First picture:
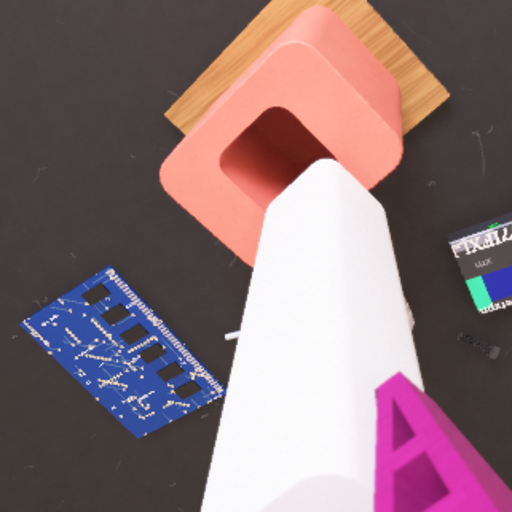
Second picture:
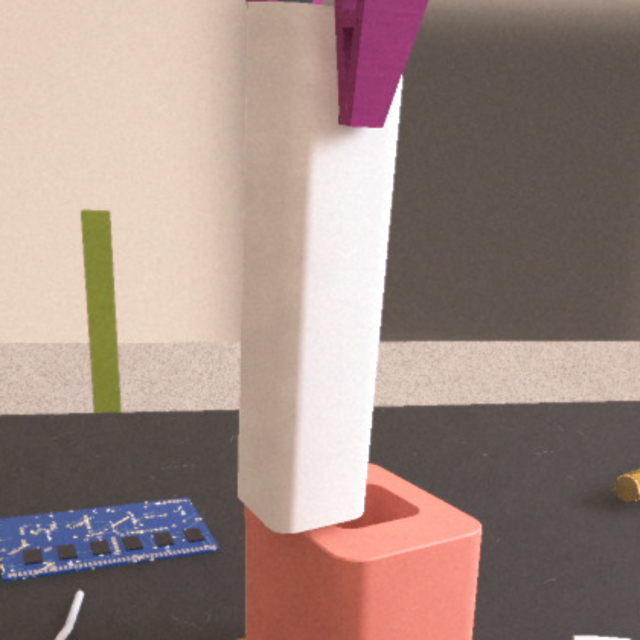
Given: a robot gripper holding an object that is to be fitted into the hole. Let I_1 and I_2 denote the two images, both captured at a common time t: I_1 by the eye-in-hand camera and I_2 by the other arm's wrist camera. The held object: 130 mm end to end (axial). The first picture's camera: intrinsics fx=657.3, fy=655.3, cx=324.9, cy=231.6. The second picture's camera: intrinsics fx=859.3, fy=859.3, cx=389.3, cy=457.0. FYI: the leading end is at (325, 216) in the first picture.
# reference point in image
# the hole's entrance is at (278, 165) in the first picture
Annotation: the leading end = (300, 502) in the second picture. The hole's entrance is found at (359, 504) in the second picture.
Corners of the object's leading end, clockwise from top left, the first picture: (258, 215), (326, 151), (393, 217), (324, 275)
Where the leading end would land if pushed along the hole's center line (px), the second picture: (299, 518)
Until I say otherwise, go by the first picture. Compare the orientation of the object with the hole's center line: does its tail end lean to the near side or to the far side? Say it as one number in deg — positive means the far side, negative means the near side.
-4.8
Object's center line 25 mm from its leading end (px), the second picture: (304, 424)
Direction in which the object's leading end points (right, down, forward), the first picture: [0.00, -0.41, 0.91]
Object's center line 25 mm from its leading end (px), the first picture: (325, 249)
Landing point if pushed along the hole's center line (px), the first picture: (327, 209)
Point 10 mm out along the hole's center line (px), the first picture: (273, 177)
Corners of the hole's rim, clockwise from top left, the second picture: (292, 496), (373, 481), (428, 512), (342, 532)
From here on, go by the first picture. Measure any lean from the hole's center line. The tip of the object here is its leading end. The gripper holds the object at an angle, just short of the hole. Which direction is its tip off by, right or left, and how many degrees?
Left, 4.1 degrees
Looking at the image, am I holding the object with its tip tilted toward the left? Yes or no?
Yes
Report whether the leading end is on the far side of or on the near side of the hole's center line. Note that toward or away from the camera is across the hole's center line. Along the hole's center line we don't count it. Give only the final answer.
Far side
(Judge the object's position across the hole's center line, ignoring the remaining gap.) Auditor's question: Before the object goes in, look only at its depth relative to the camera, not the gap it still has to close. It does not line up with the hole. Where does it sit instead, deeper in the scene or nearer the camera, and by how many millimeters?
Deeper in the scene, 9.9 mm
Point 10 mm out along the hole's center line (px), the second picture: (360, 474)
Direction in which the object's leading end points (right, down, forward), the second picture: [-0.09, 0.90, 0.42]
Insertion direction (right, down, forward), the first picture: [0.09, -0.46, 0.88]
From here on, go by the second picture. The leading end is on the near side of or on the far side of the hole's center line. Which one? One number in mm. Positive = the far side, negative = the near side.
-11.7
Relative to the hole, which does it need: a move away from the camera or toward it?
away
